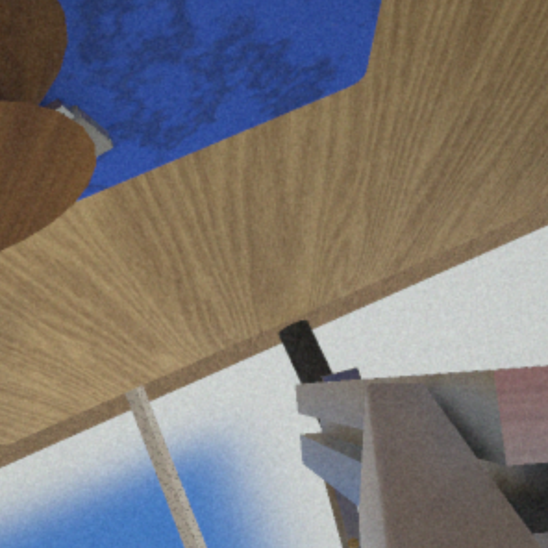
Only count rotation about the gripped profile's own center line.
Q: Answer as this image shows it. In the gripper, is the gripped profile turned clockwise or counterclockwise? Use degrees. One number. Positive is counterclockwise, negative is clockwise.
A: 4.5
